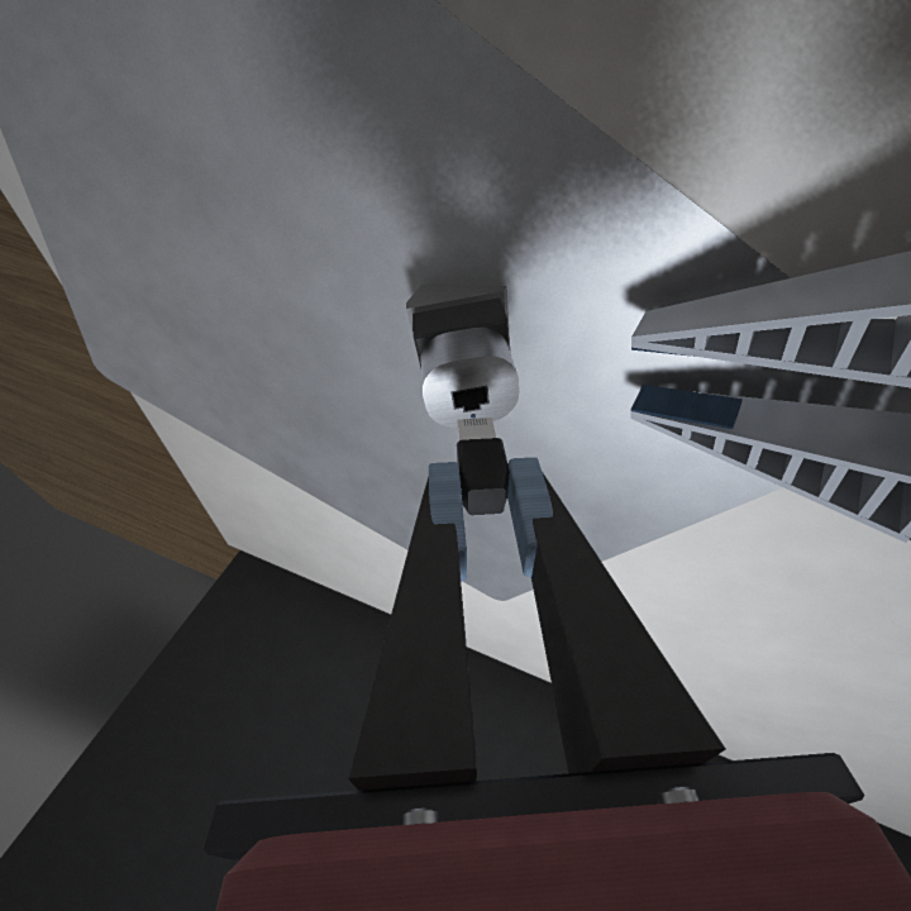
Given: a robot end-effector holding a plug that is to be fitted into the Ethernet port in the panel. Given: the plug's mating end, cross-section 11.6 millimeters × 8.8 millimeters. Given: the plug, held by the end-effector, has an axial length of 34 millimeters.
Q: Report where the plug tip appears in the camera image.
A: [474, 425]
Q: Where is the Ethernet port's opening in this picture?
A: [470, 397]
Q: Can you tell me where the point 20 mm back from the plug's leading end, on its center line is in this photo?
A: [480, 466]
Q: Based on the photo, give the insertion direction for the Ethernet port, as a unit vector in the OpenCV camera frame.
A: [-0.09, -0.70, 0.70]
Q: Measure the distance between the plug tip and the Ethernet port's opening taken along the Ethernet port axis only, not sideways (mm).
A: 14.8
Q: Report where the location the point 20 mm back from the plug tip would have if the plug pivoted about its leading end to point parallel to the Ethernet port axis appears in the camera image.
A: [482, 468]
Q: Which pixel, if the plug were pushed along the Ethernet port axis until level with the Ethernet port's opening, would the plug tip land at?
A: [469, 399]
